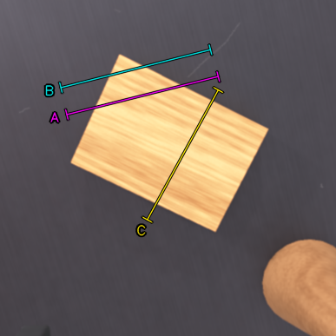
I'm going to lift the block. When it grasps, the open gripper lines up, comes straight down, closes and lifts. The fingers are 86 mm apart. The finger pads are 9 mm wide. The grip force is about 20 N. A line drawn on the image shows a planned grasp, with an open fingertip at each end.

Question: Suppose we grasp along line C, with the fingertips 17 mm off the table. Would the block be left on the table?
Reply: No
